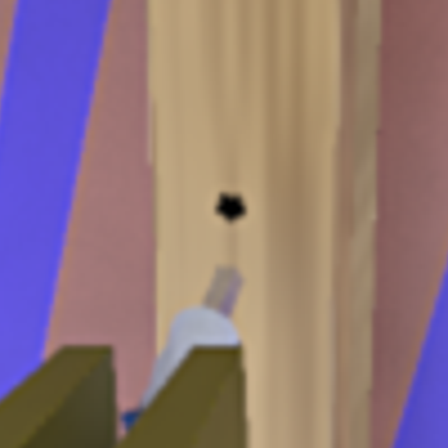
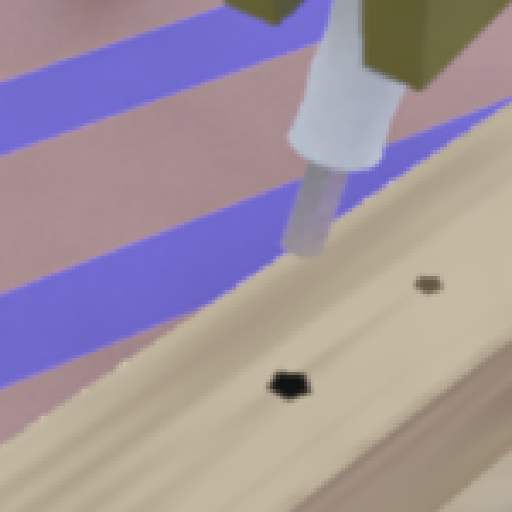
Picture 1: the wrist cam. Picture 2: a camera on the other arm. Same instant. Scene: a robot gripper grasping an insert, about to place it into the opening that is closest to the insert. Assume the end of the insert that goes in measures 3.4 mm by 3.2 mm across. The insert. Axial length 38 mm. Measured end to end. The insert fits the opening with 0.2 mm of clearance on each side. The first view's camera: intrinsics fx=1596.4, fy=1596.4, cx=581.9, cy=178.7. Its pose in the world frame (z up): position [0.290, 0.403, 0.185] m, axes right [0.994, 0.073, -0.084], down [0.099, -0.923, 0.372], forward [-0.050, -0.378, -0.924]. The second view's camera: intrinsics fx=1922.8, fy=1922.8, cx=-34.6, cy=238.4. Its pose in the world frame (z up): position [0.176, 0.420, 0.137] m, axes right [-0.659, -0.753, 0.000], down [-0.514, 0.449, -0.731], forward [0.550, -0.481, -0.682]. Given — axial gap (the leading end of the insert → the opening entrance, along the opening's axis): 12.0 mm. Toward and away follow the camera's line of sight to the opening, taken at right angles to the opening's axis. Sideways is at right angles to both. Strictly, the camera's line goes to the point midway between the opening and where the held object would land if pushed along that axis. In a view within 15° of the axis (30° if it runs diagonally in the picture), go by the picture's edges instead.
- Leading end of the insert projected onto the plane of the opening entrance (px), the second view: (293, 357)

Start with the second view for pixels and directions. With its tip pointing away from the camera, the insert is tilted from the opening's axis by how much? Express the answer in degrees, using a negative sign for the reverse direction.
-10

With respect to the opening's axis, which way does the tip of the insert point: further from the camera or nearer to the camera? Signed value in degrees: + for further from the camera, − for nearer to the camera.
-10
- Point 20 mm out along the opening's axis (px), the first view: (194, 283)
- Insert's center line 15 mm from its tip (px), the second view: (354, 86)

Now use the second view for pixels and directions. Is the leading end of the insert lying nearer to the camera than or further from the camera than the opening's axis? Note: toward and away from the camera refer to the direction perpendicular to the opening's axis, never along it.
Further

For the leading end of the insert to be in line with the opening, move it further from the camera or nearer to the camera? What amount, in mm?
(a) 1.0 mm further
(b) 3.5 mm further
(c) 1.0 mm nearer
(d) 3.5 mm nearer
d

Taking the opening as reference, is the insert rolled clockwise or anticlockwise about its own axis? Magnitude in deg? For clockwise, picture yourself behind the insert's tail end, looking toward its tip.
Can't tell exactly from this view: probably between 4 degrees clockwise and 25 degrees anticlockwise. A closer look or another angle would help.
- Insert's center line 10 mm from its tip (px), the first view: (204, 337)
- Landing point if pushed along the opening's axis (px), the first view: (248, 230)
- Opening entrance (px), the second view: (289, 385)

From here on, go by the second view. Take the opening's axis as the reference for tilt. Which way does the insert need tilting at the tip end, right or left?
Right
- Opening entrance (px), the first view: (230, 207)
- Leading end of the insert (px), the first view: (228, 275)
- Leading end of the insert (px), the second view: (300, 248)
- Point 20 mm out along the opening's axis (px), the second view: (301, 196)

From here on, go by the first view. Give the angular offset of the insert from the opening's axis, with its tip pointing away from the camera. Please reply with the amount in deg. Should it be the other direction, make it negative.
-16

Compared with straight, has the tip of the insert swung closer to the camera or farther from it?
closer
